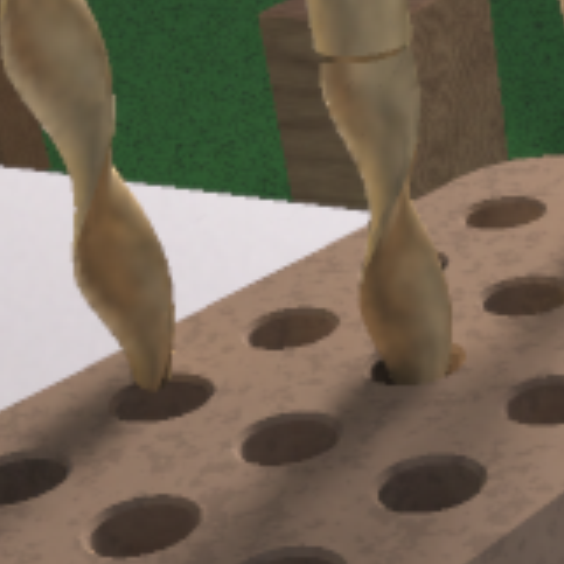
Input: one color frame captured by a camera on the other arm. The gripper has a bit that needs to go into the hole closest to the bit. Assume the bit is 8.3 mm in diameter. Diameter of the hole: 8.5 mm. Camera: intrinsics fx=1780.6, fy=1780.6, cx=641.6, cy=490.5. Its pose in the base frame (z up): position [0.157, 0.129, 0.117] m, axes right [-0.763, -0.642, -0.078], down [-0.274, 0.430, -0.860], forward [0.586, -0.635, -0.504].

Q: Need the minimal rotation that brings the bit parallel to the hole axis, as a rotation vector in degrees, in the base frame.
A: [6, 4, 0]

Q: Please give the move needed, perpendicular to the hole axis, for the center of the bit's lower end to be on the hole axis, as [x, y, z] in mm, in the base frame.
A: [-4.7, 2.6, 0.0]

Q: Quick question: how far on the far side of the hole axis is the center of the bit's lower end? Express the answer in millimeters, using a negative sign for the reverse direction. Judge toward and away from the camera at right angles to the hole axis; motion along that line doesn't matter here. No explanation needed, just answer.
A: 5

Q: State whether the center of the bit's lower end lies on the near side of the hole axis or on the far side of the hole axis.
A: far side

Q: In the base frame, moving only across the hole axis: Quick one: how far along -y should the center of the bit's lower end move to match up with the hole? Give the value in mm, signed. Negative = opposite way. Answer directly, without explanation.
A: -3

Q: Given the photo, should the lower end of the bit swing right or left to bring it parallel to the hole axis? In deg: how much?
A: left, 3 degrees

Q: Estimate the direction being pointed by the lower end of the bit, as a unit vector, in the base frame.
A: [0.08, -0.11, -0.99]

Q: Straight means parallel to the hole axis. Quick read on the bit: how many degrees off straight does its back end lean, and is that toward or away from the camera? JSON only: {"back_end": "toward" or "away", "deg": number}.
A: {"back_end": "toward", "deg": 7}

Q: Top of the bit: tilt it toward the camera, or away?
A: Away

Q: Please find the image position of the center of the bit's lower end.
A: [151, 368]

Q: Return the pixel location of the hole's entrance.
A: [161, 397]

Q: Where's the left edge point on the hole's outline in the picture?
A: [114, 407]

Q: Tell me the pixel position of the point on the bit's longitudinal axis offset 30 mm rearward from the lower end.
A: [59, 70]

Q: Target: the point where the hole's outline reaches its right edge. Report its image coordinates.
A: [208, 387]

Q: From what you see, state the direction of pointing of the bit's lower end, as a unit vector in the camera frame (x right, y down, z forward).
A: [0.09, 0.79, 0.61]

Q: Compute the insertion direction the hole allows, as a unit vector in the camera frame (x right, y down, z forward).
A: [0.08, 0.86, 0.50]

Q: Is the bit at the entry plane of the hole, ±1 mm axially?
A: yes

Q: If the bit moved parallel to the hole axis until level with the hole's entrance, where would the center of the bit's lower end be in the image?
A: [153, 374]

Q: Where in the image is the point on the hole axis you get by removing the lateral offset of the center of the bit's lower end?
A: [160, 391]
